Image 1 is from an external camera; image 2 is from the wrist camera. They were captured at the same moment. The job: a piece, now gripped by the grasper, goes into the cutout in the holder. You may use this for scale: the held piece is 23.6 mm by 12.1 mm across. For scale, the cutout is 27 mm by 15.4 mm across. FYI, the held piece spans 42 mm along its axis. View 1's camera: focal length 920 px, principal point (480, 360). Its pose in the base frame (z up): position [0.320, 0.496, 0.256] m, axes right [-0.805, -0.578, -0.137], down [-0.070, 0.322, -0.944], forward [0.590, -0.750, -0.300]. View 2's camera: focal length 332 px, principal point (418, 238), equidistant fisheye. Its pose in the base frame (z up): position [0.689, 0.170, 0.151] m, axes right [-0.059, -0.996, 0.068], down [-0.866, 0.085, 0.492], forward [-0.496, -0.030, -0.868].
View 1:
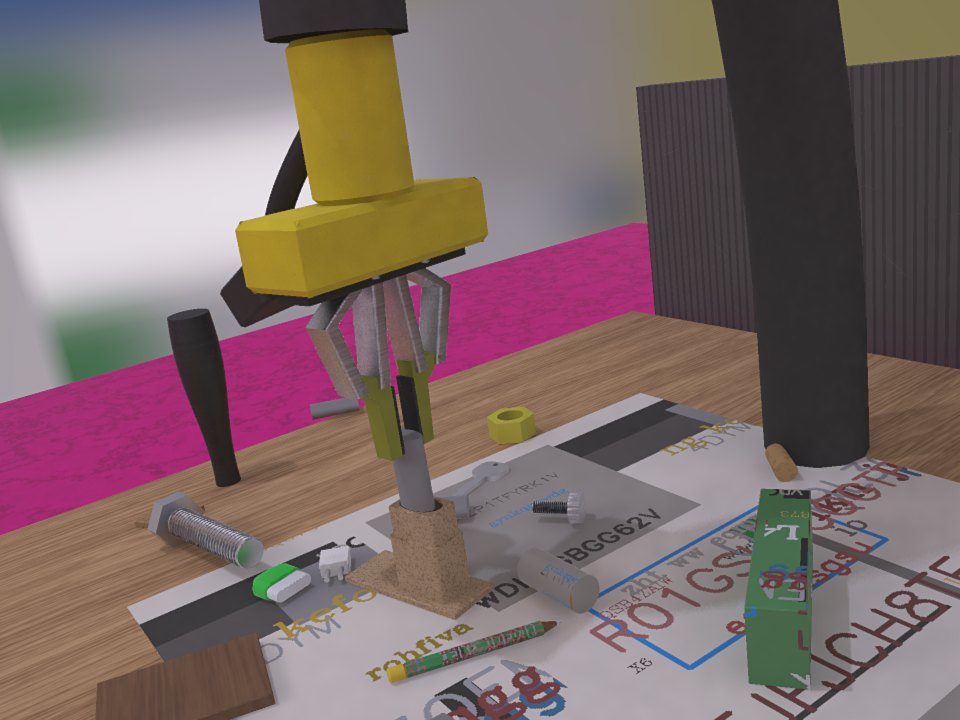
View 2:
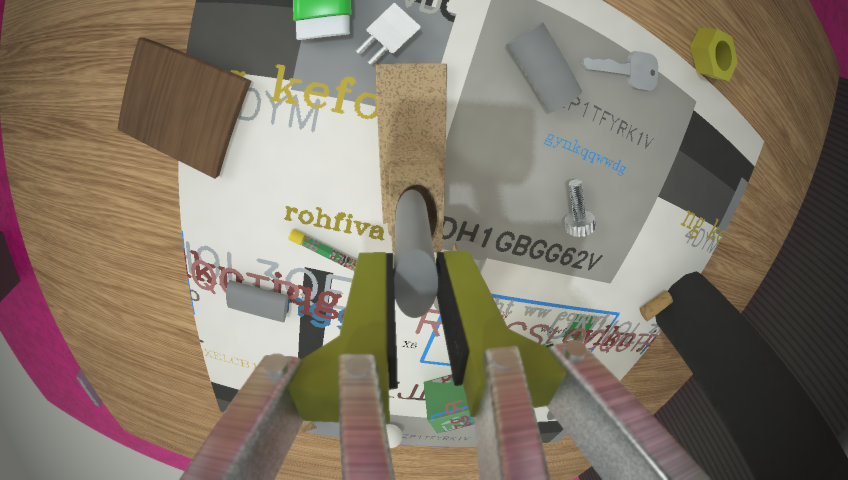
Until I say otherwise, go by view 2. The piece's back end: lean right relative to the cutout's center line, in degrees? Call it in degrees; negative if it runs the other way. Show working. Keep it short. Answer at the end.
Tip at (411, 218)
30 mm back along its center line: (414, 262)
If it were straight, that would be at (416, 262)
The difference has a component of 2.1 px left
At about 3.33 px/mm, that's 2.1 / 3.33 = 0.6 mm
Its back end leans asin(0.6 / 30) = 1° that way, so its tip points right
So: -1
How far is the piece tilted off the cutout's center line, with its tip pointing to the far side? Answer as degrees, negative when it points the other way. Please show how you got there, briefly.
If it were straight, the piece would be seen about 26° from end-on
It's seen about 26° from end-on
Its back end leans 26 - 26 = 0°
So: 0
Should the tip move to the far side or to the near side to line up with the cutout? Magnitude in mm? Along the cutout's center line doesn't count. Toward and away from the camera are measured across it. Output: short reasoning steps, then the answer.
View 2: tip at (411, 218), cutout at (417, 218)
View 1: tip at (417, 505), cutout at (420, 503)
Let g be the gap along the axis, d the offset away from view 2's camera, and s the offset to the right in view 2
s ≈ -2.2 mm
In view 2 it looks -0.3 mm out along the axis: 0.44 g + 0.9 d + 0.02 s = -0.3
In view 1 it looks -0.3 mm out along the axis: 0.9 g - 0.28 d + 0.33 s = -0.3
Solving: g = 0.3 mm, d = -0.4 mm
So: 0.4 mm to the far side
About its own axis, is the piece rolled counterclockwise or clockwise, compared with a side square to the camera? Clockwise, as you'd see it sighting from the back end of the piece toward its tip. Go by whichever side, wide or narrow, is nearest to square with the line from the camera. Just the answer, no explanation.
Clockwise
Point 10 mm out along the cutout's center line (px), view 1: (418, 487)
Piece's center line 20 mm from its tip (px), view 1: (411, 471)
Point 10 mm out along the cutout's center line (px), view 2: (418, 230)
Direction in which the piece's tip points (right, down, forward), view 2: [-0.05, -0.49, 0.87]
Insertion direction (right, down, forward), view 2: [-0.07, -0.49, 0.87]
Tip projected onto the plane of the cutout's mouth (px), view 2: (411, 218)
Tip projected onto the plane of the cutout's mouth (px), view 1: (417, 505)
